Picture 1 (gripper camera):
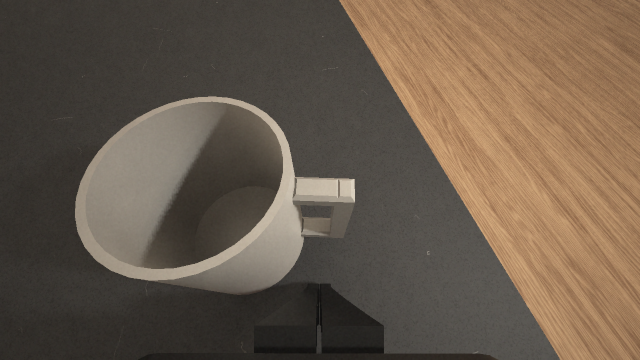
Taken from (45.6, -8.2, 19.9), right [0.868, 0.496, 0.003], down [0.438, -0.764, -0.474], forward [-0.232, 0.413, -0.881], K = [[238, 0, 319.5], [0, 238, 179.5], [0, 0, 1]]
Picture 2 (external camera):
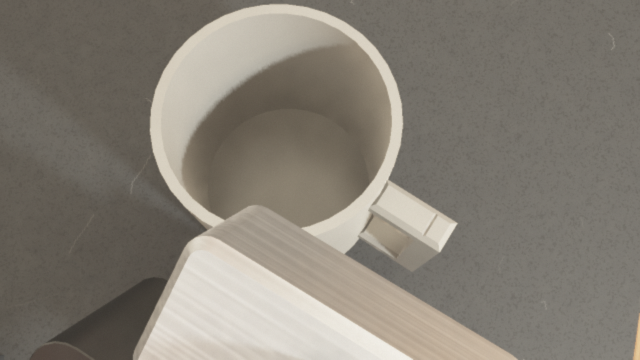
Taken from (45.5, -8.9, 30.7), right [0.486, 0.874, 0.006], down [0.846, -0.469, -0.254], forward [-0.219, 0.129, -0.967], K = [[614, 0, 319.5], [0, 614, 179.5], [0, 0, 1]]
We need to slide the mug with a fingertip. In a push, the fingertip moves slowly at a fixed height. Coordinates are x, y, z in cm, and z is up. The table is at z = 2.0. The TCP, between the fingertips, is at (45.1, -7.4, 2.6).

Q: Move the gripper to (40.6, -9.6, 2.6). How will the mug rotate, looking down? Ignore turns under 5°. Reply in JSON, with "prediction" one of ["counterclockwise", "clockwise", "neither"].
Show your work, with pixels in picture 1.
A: The push goes from (319, 292) to (244, 285).
In picture 1, it goes mostly left.
The center of mass is at (241, 215). Projected to the push's height, it's at (255, 231).
The push's line passes below the center of mass.
Pushing left, below the center of mass, turns it clockwise.
Answer: {"prediction": "clockwise"}
